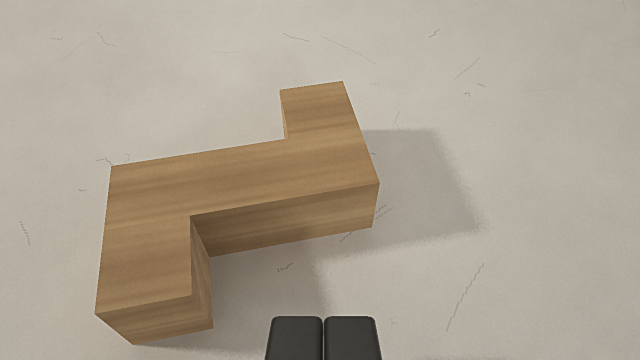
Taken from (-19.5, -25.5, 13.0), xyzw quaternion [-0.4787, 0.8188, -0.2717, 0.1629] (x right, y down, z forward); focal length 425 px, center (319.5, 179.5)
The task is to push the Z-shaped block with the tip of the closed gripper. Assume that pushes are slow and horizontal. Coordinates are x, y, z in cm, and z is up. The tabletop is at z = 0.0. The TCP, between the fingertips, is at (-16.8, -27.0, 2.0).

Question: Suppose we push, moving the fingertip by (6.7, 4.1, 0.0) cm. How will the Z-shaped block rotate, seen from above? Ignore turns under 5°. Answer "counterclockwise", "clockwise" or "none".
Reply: clockwise

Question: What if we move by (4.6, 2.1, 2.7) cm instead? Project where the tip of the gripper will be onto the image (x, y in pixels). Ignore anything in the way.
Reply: (156, 188)

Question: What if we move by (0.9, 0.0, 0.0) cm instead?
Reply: (305, 315)
